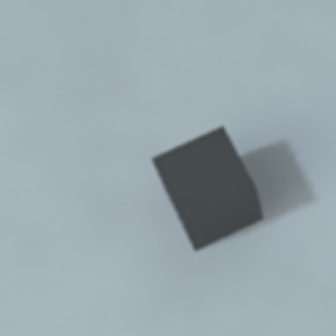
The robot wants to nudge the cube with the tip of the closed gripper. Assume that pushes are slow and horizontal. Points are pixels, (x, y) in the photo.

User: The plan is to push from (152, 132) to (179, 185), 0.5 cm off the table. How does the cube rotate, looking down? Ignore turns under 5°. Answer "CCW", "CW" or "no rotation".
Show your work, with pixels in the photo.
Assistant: In the photo, it goes mostly down.
The center of mass is at (208, 189). Projected to the push's height, it's at (211, 198).
The push's line passes left of the center of mass.
Pushing down, left of the center of mass, turns it counterclockwise.
Answer: CCW
